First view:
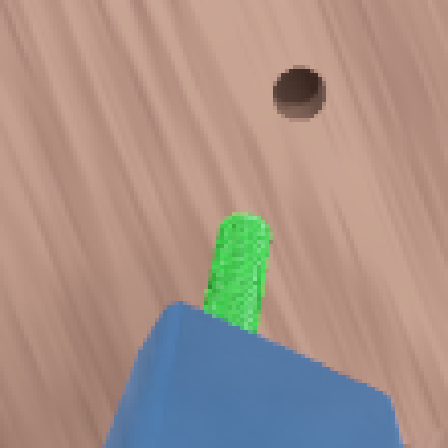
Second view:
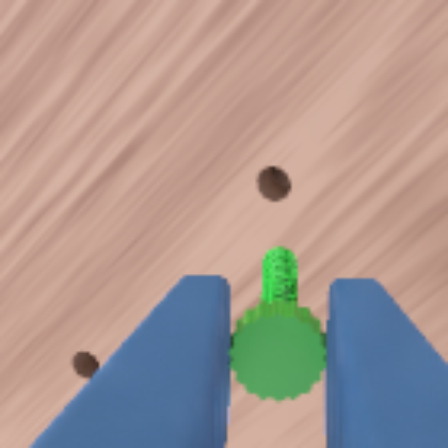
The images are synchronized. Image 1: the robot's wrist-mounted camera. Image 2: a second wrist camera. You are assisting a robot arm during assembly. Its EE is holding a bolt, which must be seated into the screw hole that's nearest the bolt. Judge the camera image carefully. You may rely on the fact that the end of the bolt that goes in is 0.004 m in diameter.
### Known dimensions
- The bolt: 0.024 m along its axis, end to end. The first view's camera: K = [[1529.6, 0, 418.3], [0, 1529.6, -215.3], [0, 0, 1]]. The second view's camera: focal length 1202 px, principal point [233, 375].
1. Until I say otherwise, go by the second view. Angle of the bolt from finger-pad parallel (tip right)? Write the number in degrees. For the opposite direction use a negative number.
0
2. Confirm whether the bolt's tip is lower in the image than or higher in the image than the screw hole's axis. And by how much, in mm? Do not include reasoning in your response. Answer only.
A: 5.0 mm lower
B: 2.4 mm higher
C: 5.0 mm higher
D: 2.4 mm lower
D
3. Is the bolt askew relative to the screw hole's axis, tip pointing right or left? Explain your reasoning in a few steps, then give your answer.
Tip at [280, 262]
20 mm back along its center line: [278, 340]
If it were straight, that would be at [213, 333]
The difference has a component of 62.3 px right
At about 9.4 px/mm, that's 62.3 / 9.4 = 6.6 mm
Its rear end leans asin(6.6 / 20) = 19° that way, so its tip points left
Answer: Left
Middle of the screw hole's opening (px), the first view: [299, 94]
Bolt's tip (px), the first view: [244, 234]
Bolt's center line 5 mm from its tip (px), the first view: [237, 277]
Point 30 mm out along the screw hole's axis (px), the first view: [338, 203]
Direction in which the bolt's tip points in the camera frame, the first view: [0.00, -0.33, 0.94]
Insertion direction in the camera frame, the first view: [-0.16, -0.04, 0.99]
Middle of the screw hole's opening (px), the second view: [273, 184]
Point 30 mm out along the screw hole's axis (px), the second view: [178, 268]
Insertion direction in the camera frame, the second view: [0.37, -0.44, 0.82]
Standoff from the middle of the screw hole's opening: 18.6 mm
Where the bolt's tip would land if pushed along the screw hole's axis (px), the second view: [329, 209]
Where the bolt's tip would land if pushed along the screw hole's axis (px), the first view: [233, 161]
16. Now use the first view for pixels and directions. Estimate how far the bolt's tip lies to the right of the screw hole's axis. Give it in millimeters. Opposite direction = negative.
-6.9
